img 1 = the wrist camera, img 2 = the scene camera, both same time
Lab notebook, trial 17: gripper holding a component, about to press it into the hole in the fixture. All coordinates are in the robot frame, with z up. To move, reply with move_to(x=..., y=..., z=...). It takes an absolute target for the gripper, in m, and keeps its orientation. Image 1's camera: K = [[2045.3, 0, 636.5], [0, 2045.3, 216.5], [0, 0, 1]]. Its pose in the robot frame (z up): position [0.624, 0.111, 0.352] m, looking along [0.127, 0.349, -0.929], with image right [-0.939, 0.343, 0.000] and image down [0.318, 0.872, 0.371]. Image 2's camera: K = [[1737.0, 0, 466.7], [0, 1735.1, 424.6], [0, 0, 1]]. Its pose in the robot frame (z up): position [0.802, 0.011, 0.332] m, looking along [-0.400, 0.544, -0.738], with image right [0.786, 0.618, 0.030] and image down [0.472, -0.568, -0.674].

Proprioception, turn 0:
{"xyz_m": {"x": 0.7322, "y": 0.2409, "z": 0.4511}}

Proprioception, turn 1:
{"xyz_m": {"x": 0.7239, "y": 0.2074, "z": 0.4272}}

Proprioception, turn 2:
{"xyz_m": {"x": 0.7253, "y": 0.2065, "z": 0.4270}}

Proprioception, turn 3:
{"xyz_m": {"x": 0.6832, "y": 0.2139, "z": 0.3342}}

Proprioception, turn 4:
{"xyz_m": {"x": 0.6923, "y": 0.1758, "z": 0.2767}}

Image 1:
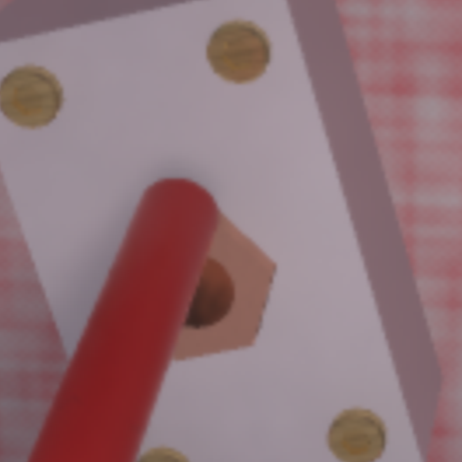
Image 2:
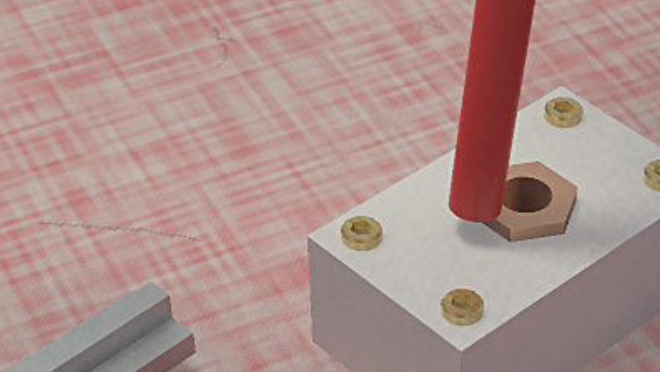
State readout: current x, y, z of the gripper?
{"x": 0.6923, "y": 0.1758, "z": 0.2767}

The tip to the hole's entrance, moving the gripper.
move_to(x=0.6950, y=0.1841, z=0.2749)

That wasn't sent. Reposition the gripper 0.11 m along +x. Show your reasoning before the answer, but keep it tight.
Now at {"x": 0.6923, "y": 0.1758, "z": 0.2767}
Move by {"x": 0.1100, "y": 0.0000, "z": 0.0000}
x: 0.6923 + 0.1100 = 0.8023
y: 0.1758 + 0.0000 = 0.1758
z: 0.2767 + 0.0000 = 0.2767
Final answer: move_to(x=0.8023, y=0.1758, z=0.2767)
